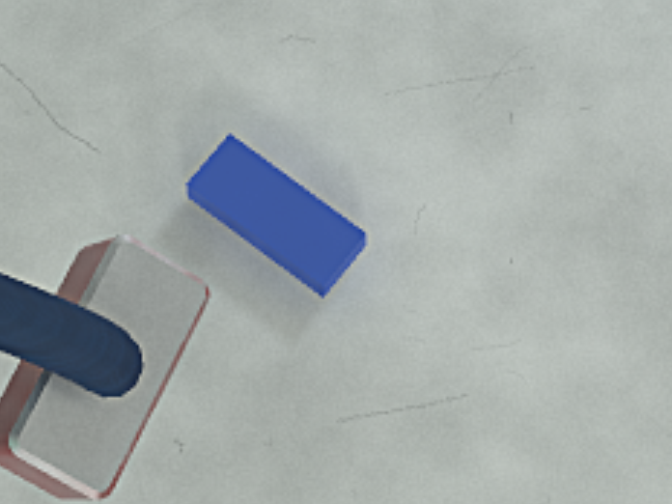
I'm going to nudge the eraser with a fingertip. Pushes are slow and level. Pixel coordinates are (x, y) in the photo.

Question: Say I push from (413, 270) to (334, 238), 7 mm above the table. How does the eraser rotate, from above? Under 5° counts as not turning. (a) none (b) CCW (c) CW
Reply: a
